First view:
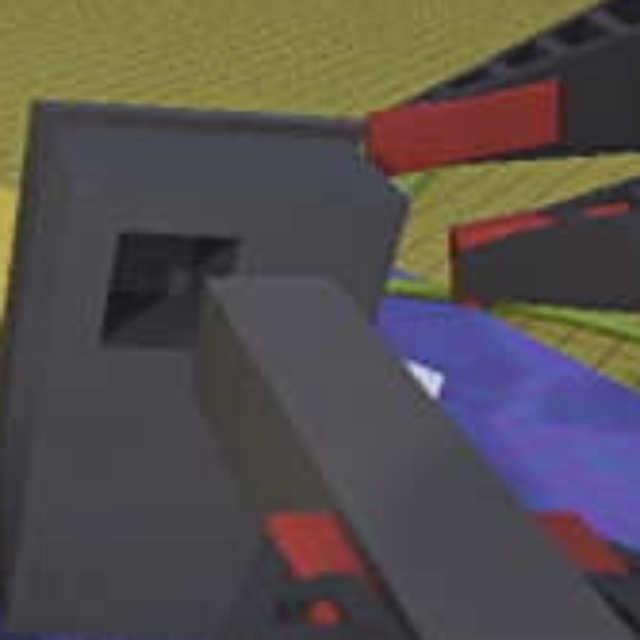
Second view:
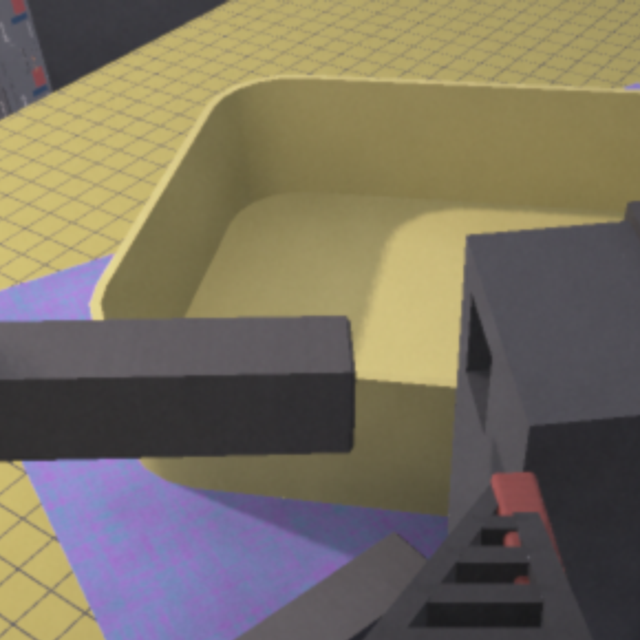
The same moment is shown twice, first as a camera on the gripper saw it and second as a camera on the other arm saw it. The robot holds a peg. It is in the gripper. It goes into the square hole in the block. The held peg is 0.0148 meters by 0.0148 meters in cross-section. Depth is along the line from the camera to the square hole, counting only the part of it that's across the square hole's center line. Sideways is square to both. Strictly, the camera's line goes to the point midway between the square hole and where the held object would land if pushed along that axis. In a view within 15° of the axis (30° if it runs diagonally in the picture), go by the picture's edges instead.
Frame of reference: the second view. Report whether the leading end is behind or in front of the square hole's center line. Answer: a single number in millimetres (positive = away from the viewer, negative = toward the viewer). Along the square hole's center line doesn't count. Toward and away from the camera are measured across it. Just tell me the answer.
-7
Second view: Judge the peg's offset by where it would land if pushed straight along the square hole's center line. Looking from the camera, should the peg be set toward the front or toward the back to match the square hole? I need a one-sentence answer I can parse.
It should be set toward the back.
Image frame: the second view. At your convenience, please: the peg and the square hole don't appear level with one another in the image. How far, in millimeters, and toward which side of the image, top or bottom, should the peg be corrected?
Toward the top, 1 mm
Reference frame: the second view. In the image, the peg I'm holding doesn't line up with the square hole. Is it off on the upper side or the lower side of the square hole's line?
lower
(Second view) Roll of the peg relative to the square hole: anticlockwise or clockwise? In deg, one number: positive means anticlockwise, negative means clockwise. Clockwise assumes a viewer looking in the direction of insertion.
+4.6
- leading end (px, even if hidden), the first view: (258, 333)
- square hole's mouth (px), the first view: (168, 293)
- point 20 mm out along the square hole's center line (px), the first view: (201, 357)
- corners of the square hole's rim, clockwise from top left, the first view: (118, 231), (241, 237), (215, 351), (98, 345)
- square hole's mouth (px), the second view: (478, 365)
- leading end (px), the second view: (352, 384)
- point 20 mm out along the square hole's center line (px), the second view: (354, 376)
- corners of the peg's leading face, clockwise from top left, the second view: (350, 321), (356, 373), (354, 446), (349, 393)
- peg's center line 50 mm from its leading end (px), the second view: (17, 391)
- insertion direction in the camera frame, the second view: [0.99, -0.10, 0.04]
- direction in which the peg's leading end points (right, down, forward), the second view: [1.00, -0.03, 0.06]
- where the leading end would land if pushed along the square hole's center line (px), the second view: (487, 371)
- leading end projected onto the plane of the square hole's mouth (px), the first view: (218, 268)
